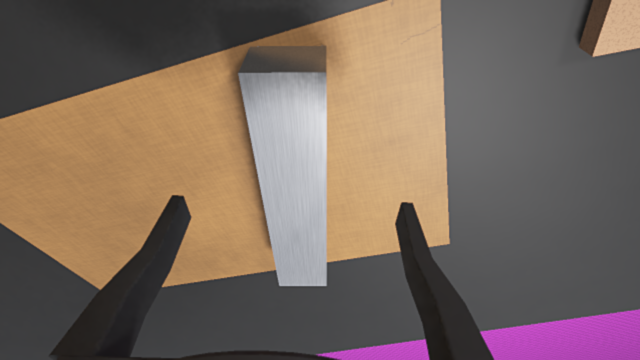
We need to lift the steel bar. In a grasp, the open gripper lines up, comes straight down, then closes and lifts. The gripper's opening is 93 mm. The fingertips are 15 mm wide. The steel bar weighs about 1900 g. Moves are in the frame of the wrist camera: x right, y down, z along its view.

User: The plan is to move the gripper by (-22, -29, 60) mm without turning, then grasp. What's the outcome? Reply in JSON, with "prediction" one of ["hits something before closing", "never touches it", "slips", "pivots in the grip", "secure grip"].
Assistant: {"prediction": "pivots in the grip"}
